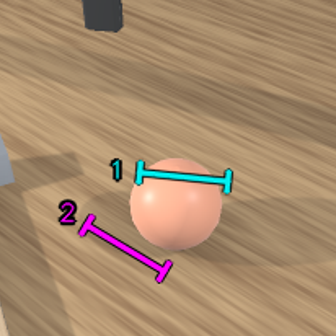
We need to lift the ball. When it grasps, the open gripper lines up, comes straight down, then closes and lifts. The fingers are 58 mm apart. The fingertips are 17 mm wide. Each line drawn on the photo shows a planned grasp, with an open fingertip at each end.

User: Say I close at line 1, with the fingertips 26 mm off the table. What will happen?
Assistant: It slips out as the fingers close.
